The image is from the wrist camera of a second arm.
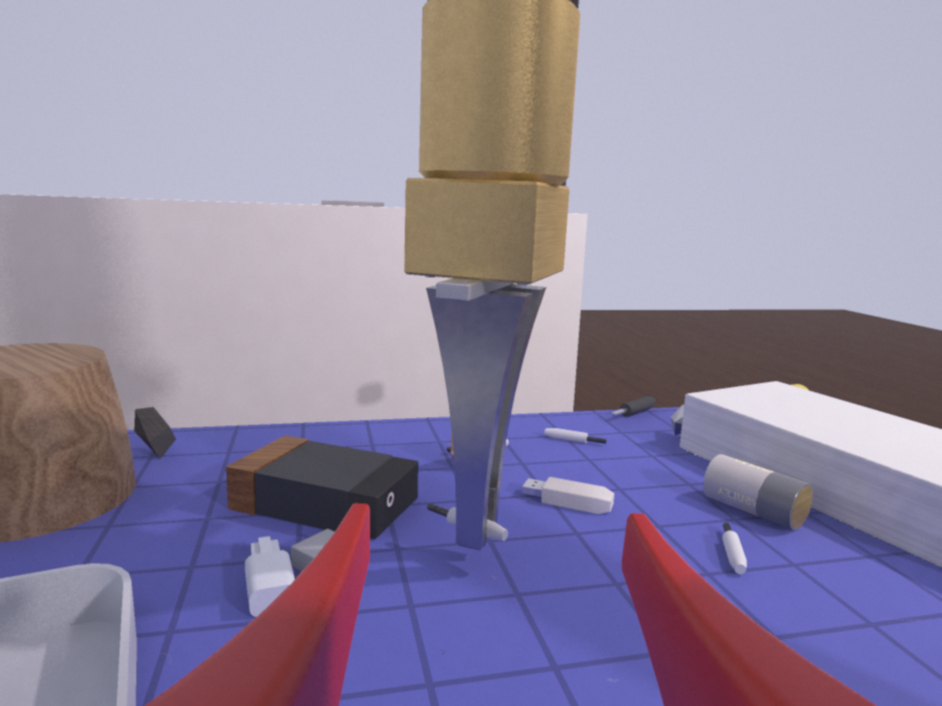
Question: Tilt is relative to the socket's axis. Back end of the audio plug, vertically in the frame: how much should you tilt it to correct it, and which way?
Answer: 8°, up
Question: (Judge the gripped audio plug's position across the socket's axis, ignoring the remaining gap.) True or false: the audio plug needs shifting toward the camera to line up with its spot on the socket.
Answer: False
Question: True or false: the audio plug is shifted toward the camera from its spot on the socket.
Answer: True
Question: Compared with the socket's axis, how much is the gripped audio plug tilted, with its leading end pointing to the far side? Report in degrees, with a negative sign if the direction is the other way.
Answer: +14
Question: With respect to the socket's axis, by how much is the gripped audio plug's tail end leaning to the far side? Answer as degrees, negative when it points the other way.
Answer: -14
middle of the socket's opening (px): (390, 499)
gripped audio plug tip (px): (428, 506)
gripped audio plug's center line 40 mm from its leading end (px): (497, 532)
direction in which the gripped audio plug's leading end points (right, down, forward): [-0.81, -0.17, 0.56]
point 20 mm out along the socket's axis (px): (426, 506)
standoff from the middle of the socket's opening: 23.3 mm
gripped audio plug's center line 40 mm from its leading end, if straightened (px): (507, 522)
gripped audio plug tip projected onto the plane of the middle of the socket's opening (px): (385, 497)
